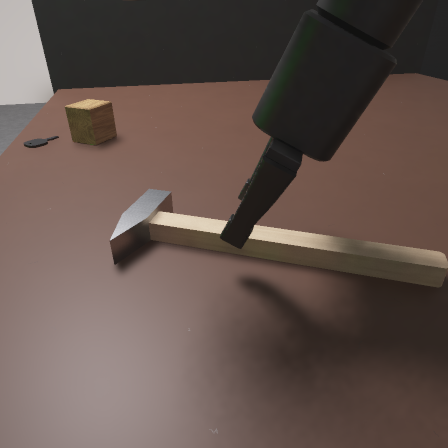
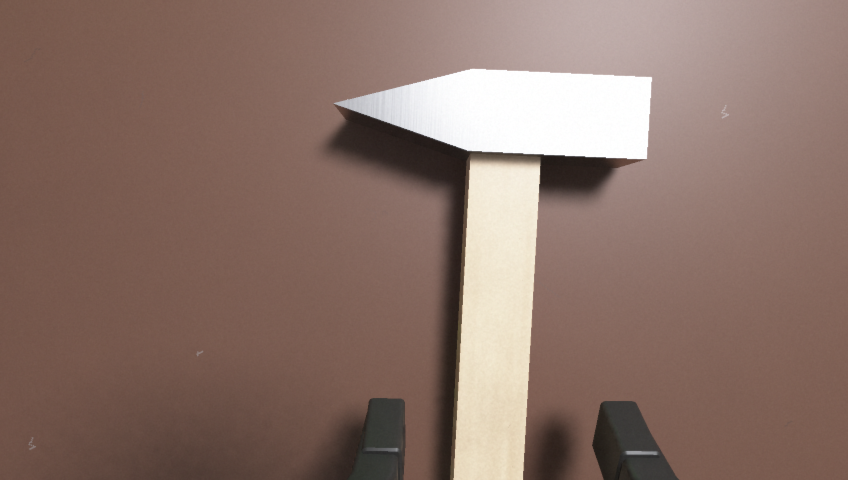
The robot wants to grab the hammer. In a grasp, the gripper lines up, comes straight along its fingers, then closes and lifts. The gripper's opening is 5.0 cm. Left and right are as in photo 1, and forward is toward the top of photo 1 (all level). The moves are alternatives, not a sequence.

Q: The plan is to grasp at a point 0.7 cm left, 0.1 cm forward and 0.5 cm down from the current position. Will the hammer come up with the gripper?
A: No

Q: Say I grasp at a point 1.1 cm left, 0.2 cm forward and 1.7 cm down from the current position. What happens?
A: It's held firmly, and lifts cleanly.

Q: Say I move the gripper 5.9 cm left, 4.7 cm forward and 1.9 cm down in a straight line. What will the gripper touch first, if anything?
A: The hammer

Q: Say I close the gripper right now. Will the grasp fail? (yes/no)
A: yes

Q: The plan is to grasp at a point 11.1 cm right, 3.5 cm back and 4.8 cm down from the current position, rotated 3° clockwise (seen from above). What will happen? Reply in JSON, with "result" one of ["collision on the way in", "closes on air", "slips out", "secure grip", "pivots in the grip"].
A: {"result": "collision on the way in"}

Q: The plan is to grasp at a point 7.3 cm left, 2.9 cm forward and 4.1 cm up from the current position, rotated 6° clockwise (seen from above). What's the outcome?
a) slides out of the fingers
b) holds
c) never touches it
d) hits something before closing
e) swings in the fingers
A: c

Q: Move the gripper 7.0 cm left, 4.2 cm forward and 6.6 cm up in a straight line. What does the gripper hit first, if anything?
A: Nothing

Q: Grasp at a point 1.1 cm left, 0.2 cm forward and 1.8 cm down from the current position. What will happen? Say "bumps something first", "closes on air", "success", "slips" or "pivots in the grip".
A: success

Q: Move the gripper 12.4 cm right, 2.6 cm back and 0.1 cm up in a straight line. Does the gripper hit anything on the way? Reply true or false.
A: false

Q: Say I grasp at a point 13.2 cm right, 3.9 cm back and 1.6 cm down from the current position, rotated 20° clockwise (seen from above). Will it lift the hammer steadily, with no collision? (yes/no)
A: no

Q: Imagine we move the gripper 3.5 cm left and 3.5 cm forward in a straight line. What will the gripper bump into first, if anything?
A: Nothing

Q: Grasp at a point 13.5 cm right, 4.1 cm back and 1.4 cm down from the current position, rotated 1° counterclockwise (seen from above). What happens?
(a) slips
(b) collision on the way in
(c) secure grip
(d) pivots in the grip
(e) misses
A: d
